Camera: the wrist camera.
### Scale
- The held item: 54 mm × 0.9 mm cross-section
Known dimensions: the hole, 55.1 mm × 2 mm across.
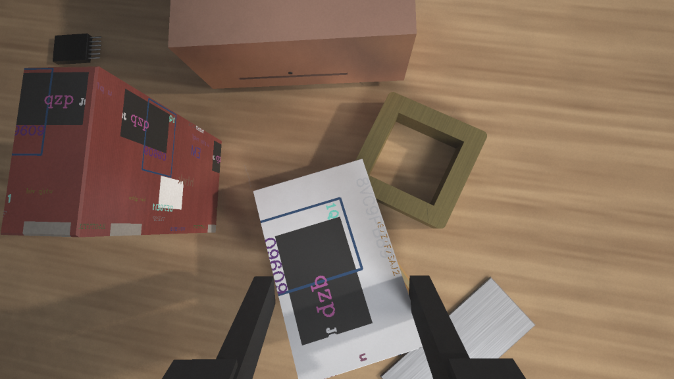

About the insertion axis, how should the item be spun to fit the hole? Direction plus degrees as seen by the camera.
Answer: CCW 4°

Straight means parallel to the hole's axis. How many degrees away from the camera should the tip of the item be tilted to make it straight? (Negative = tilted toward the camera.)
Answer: -10°

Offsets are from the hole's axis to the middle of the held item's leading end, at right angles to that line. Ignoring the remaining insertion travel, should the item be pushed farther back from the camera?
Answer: Yes.

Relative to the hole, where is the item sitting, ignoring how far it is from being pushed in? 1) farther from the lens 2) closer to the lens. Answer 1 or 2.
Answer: 2

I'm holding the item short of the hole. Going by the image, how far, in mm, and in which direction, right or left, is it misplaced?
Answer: 8.0 mm, right

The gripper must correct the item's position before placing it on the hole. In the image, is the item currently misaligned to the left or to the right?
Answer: To the right

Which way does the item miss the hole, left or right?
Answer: right

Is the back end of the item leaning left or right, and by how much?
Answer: Right, 15°
